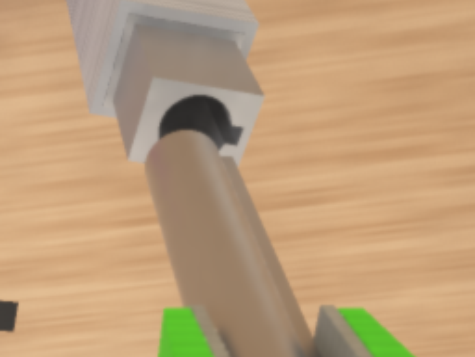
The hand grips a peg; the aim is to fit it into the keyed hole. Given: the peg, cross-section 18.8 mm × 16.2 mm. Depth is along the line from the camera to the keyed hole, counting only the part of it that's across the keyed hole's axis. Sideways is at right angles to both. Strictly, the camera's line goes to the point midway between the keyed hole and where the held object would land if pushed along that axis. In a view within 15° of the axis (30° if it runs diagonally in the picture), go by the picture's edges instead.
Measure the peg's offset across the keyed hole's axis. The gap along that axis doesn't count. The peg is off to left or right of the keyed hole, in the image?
Left
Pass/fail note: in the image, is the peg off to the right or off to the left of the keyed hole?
Off to the left
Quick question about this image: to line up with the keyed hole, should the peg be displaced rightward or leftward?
It should be displaced rightward.
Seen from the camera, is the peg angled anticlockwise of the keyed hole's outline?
Yes
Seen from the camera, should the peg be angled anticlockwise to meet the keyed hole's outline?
No
